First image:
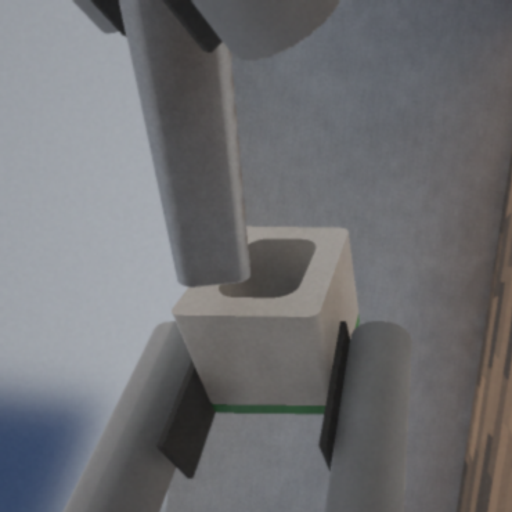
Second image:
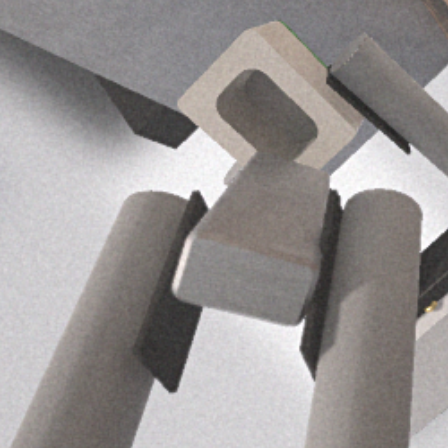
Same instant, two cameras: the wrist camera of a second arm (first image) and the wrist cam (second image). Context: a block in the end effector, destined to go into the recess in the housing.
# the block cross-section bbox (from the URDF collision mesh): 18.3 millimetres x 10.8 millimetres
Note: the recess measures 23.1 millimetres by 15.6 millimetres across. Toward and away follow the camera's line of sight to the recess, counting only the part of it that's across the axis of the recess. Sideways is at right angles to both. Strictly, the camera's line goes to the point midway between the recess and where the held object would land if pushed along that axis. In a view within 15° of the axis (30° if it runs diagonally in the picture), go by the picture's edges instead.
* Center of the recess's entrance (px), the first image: (270, 265)
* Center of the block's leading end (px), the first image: (210, 256)
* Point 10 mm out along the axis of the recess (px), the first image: (259, 220)
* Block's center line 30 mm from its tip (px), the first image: (182, 65)
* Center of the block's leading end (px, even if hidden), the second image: (287, 182)
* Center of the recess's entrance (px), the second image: (267, 118)
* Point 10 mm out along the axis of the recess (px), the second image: (255, 129)
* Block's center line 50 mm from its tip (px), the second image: (257, 254)
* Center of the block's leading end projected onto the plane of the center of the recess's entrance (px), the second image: (296, 169)
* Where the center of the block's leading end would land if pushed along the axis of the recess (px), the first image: (226, 303)
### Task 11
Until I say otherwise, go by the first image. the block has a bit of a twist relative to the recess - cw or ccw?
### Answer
ccw
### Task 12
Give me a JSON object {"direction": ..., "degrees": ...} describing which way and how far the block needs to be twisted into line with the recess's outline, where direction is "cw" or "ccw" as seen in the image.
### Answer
{"direction": "cw", "degrees": 26}
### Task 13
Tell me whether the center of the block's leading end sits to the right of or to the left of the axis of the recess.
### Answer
Left
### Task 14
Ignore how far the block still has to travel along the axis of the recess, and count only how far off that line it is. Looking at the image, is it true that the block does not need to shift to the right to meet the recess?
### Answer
No
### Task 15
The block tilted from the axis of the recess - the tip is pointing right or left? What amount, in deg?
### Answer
Left, 8°
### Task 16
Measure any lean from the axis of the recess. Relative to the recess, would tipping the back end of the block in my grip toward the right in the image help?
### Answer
No
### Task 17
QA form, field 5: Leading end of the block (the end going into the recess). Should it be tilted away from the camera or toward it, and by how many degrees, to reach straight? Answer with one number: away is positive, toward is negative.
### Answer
-6°
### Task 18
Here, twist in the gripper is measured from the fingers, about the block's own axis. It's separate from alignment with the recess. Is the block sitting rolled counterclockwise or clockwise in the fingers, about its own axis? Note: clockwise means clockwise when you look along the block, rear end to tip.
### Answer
Clockwise
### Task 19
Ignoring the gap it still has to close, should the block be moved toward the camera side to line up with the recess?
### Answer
No
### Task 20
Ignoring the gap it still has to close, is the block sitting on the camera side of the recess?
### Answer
Yes
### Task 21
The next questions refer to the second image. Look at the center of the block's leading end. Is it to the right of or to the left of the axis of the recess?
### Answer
Right
